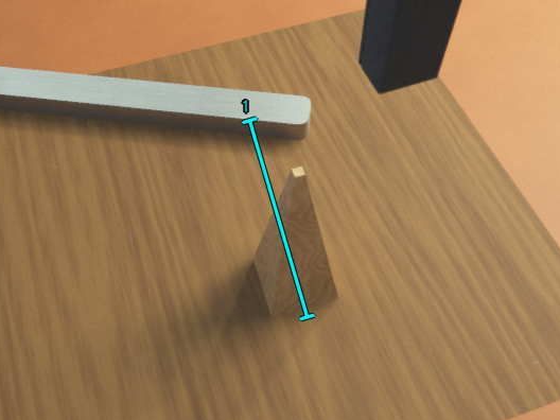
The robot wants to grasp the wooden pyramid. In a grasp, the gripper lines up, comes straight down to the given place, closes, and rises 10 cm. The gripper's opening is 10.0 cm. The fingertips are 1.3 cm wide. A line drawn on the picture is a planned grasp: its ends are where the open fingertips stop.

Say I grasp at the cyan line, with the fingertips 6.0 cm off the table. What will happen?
It's held firmly, and lifts cleanly.
